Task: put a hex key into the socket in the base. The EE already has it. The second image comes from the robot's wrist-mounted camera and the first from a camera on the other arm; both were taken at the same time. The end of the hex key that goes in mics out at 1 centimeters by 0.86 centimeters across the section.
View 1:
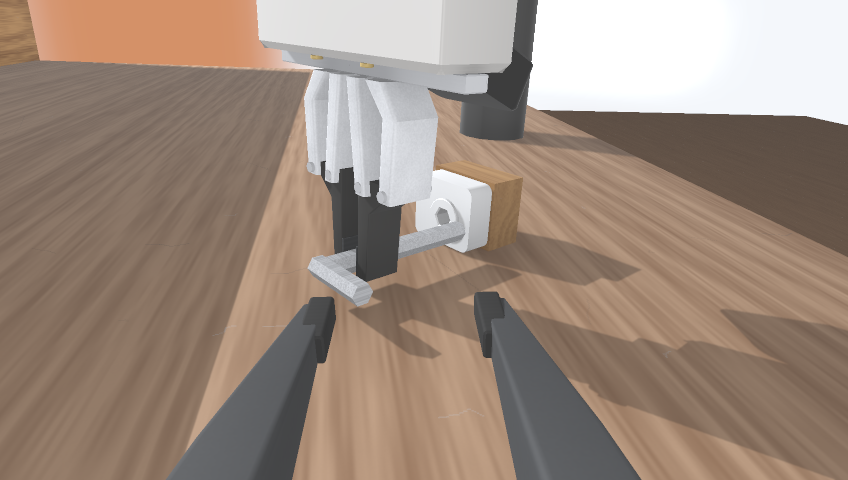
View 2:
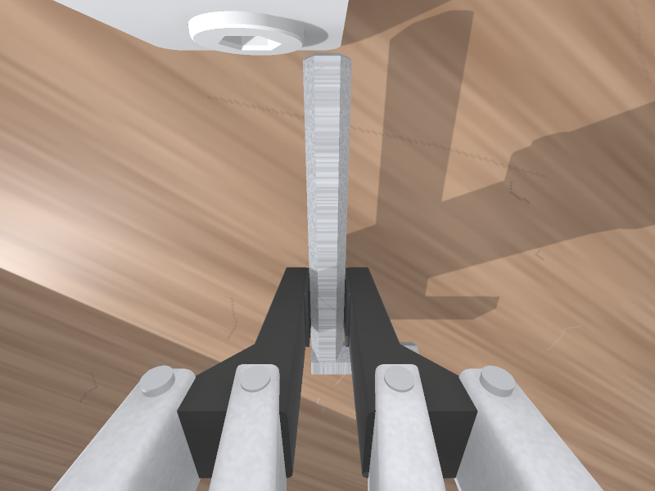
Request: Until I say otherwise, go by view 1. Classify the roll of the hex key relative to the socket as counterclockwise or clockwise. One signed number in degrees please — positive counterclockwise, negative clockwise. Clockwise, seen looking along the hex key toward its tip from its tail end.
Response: 0

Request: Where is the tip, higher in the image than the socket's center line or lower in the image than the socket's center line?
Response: Lower

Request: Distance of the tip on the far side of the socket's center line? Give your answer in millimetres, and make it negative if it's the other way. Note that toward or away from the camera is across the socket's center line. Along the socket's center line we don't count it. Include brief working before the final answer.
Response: View 1: tip at (459, 230), socket at (442, 218)
View 2: tip at (327, 56), socket at (249, 43)
Let g be the gap along the axis, d the offset away from view 1's camera, and s the offset downward in view 1
s ≈ 8.6 mm
In view 1 it looks -6.9 mm out along the axis: 0.75 g + 0.66 d - 0.01 s = -6.9
In view 2 it looks 15.0 mm across the axis (right is positive): -0.76 d + 0.65 s = 15.0
Solving: g = 1.8 mm, d = -12.4 mm
Answer: -12.4
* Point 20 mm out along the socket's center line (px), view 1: (414, 225)
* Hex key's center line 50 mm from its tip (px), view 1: (382, 252)
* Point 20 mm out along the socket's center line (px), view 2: (260, 152)
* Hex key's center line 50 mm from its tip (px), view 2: (327, 273)
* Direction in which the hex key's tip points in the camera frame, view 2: [0.00, -0.91, -0.42]
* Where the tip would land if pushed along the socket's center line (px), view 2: (327, 46)
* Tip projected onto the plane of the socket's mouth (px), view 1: (462, 229)
